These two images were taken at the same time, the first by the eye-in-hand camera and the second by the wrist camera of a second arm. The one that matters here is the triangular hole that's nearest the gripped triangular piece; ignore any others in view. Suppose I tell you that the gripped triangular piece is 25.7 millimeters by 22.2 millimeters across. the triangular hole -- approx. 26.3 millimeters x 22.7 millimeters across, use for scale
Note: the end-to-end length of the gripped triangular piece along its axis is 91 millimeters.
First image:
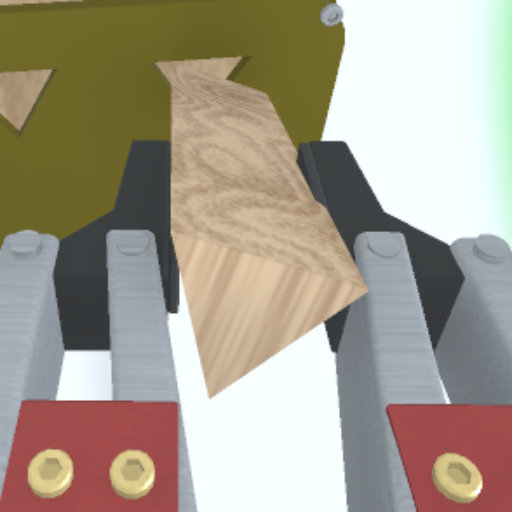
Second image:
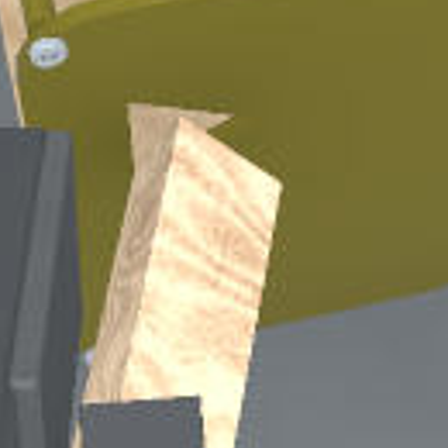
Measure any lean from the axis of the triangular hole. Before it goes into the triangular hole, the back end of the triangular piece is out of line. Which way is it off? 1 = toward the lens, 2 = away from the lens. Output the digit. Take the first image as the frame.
1
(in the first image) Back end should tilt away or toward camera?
away
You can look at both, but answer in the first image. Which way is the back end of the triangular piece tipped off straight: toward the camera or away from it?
The back end is tipped toward the camera.
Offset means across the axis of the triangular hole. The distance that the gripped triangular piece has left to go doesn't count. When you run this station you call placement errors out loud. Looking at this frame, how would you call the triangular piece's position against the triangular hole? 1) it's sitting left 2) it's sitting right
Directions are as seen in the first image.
2
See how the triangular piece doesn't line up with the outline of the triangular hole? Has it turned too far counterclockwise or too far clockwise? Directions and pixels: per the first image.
clockwise
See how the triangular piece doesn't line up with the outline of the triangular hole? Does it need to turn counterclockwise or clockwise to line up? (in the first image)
counterclockwise
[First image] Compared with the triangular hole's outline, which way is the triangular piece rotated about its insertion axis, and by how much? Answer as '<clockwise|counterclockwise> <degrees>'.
clockwise 19
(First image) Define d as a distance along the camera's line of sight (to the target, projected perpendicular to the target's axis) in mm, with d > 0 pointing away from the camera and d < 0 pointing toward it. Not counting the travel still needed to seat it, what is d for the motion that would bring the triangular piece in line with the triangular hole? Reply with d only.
-3
